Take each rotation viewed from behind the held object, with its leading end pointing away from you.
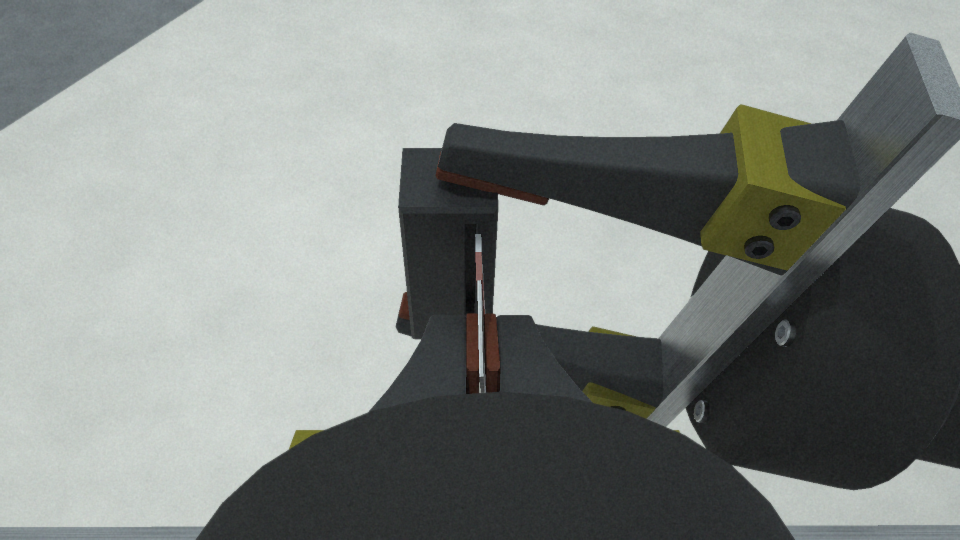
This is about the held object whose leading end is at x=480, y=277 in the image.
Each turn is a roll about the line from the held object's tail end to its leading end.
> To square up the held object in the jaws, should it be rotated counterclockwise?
no

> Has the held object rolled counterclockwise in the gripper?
yes
